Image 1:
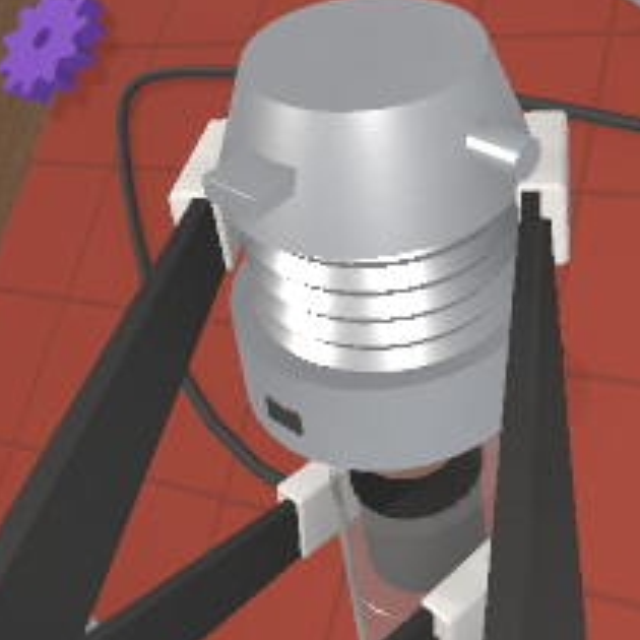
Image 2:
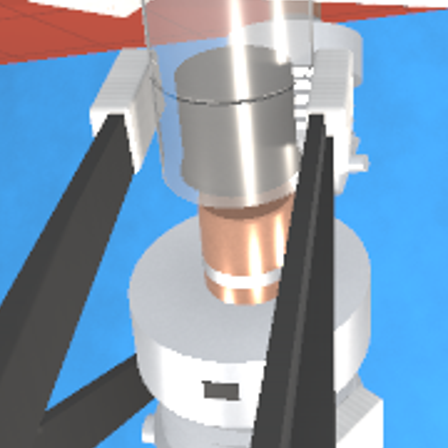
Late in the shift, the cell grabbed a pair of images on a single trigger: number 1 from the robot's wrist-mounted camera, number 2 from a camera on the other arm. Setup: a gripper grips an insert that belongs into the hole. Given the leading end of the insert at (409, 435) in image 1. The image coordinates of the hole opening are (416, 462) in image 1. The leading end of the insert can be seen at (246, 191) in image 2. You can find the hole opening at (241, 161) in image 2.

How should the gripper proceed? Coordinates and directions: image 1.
It's lined up and straight, so guide it straight in.

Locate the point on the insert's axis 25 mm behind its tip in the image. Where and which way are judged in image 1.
(397, 328)

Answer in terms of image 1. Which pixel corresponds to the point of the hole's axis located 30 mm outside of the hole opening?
(400, 335)

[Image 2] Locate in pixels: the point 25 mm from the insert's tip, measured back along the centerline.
(253, 289)

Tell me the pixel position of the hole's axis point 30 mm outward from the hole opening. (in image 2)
(252, 281)

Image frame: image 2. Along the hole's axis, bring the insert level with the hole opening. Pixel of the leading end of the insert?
(243, 163)

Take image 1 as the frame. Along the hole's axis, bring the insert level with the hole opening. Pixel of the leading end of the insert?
(413, 462)
